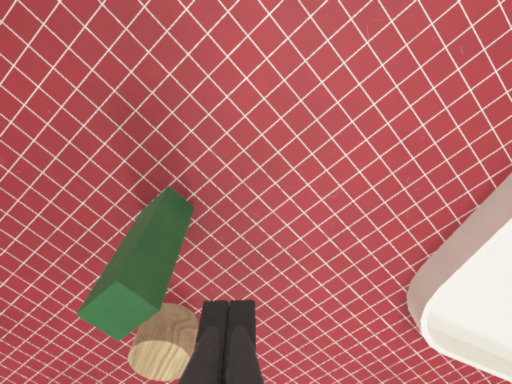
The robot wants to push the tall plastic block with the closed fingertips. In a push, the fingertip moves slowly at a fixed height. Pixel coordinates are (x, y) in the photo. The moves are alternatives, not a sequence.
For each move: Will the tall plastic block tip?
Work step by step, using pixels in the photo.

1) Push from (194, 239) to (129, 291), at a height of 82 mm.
Center of mass: (148, 249)
The push is 82 mm up, and the edge of the base is 15 mm past the center of mass.
Tipping takes table friction over about 0.2, and most tables have more.
Answer: Yes

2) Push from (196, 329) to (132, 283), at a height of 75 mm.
Center of mass: (148, 249)
The push is 75 mm up, and the edge of the base is 12 mm past the center of mass.
Tipping takes table friction over about 0.2, and most tables have more.
Answer: Yes
